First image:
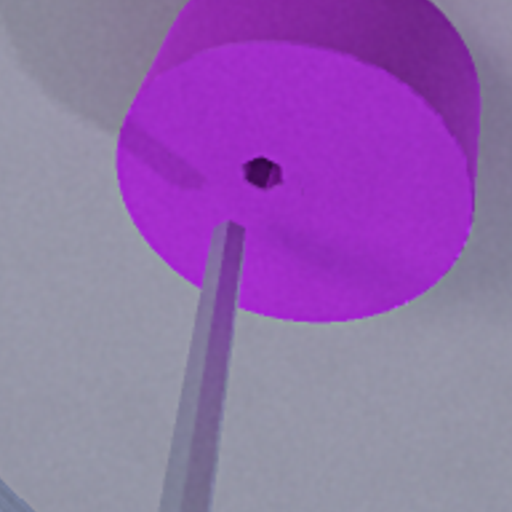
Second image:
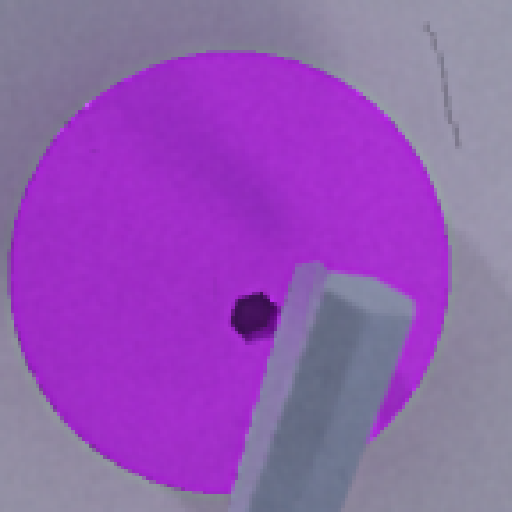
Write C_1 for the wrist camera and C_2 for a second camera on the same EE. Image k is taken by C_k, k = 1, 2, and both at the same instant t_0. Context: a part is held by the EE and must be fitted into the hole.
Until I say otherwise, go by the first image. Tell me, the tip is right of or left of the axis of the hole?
Left
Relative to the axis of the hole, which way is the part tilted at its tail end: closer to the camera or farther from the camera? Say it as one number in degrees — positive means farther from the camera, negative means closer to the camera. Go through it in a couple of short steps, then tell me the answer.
If it were straight, the part would be seen about 44° from end-on
It's seen about 26° from end-on
Its tail end leans 44 - 26 = 18° closer to the camera, so its tip points farther from the camera
Answer: -18
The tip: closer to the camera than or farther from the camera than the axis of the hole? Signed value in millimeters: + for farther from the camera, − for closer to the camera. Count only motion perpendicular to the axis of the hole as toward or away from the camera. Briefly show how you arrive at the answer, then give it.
Tip at [229, 234], hole at [262, 174]
Gap along the axis ≈ 5.6 mm
Pushed straight in, it lands at [239, 206]
Its miss has a component of 37.4 px farther from the camera
Scale that way ≈ 5.77 px/mm
Offset = 37.4 / 5.77 = 6.5 mm
Answer: 6.5
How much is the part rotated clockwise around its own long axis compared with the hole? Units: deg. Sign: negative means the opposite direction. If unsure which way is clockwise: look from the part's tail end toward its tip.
2
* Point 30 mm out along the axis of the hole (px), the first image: [207, 348]
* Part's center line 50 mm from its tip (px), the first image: [190, 482]
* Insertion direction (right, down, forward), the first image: [0.16, -0.49, 0.86]
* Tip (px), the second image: [311, 280]
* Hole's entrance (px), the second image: [255, 316]
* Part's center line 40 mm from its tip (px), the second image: [272, 448]
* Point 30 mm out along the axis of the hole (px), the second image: [301, 363]
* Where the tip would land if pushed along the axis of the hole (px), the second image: [302, 274]
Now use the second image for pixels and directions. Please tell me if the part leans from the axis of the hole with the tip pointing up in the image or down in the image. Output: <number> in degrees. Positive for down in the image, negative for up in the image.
-12
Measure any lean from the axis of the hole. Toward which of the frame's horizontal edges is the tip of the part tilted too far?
Toward the top edge
